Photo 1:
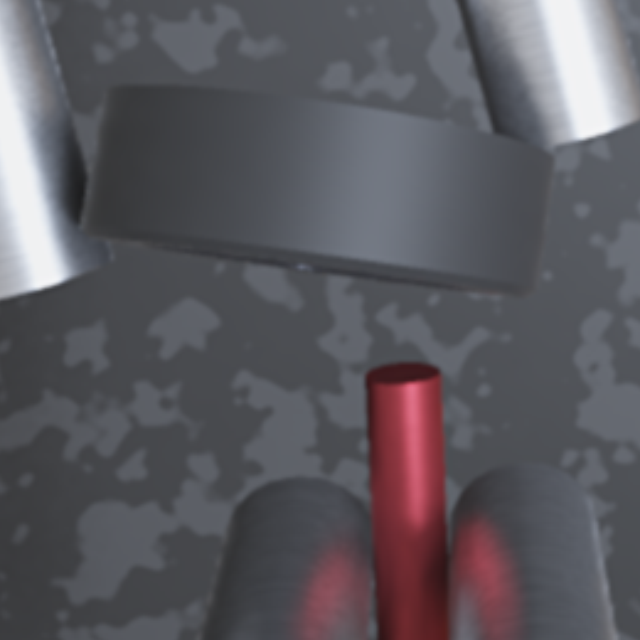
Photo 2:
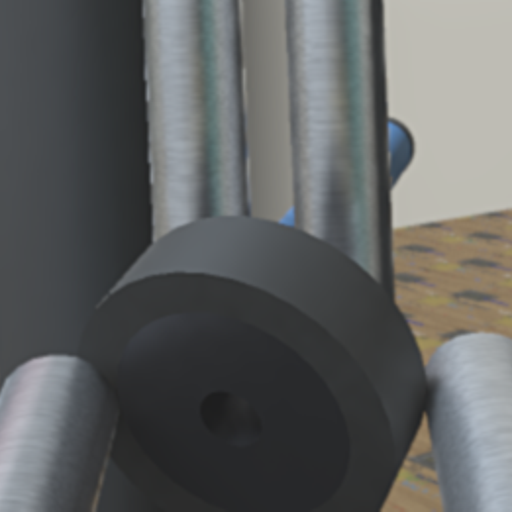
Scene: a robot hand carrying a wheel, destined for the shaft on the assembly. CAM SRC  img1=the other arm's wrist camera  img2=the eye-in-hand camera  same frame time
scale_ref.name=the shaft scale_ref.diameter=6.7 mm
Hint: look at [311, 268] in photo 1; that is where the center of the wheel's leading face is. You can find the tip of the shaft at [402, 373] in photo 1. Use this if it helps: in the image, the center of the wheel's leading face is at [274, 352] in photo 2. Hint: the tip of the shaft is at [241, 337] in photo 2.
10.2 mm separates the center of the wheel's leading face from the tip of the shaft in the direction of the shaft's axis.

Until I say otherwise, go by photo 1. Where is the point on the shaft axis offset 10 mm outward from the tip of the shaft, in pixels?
[397, 261]

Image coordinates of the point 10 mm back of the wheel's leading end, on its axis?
[330, 152]

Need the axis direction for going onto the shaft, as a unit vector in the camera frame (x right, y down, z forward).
[0.03, 0.99, 0.13]

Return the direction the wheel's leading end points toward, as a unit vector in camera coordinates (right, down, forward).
[-0.13, 0.98, -0.15]

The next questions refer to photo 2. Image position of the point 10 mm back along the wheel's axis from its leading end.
[238, 407]

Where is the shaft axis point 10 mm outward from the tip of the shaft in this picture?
[217, 368]

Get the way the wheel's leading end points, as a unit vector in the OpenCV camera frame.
[0.33, -0.42, 0.85]

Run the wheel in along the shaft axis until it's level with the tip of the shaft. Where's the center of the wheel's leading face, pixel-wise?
[295, 320]

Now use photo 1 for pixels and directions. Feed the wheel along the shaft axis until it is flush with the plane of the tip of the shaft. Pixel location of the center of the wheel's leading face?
[317, 385]

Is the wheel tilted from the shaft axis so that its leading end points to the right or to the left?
Left

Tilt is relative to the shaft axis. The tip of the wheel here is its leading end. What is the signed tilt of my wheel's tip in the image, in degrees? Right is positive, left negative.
-11°

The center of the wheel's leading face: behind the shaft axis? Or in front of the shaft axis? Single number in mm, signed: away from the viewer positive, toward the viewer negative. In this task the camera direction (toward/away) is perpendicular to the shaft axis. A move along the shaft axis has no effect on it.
-1.7

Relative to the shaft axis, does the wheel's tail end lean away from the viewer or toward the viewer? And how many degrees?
Away, 15 deg

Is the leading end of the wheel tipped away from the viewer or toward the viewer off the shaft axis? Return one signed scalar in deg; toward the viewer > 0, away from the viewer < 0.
15

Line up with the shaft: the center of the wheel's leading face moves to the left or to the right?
Right

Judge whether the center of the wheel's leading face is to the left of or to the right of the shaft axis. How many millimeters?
Left, 7.3 mm
